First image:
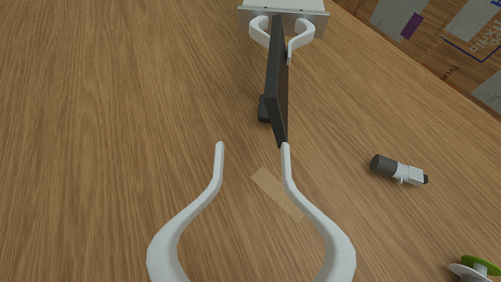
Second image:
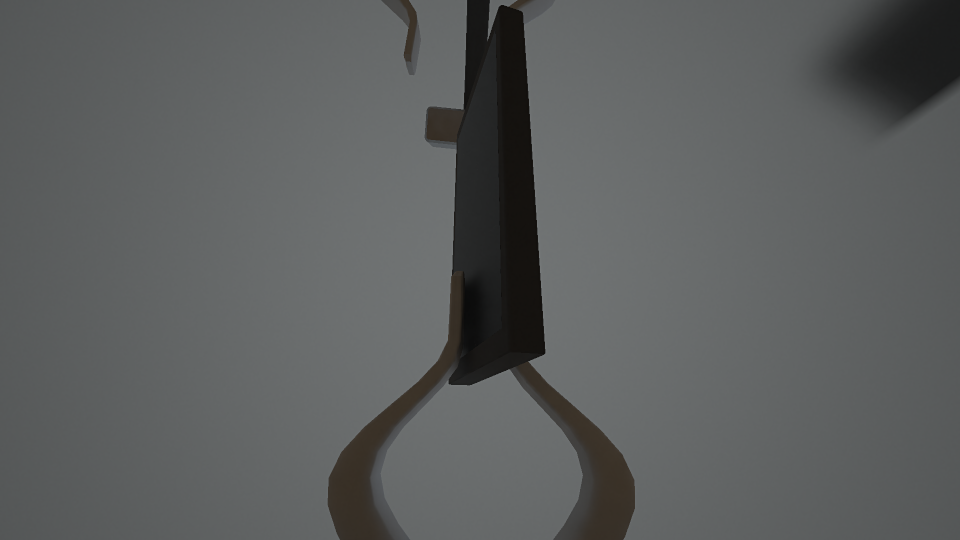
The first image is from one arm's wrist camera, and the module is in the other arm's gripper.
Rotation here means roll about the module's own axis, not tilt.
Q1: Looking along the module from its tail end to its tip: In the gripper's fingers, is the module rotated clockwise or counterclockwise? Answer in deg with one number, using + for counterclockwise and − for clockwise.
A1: -17
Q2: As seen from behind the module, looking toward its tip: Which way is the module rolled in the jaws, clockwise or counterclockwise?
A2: clockwise
